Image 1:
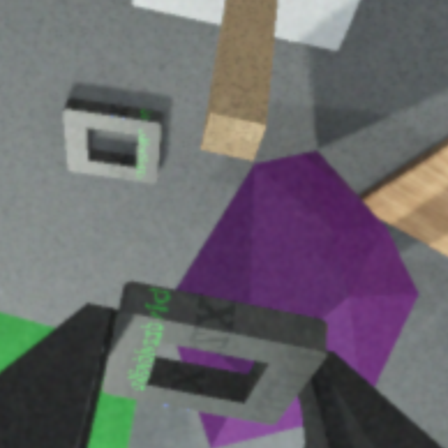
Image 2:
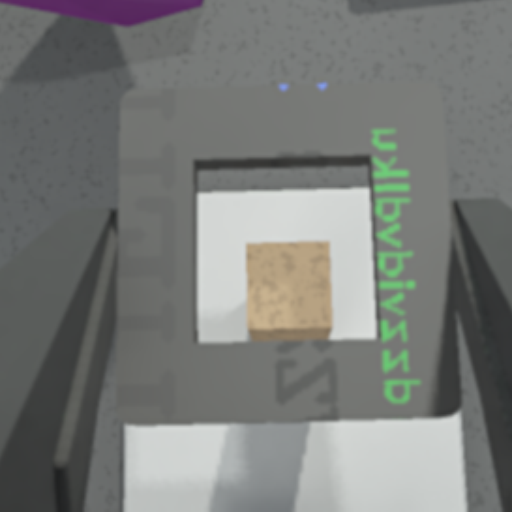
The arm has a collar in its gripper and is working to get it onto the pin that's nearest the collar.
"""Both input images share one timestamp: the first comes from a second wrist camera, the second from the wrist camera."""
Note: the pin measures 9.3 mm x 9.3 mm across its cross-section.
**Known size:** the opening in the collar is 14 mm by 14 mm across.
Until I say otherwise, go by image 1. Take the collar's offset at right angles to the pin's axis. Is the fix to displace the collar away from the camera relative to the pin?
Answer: Yes
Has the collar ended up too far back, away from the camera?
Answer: No
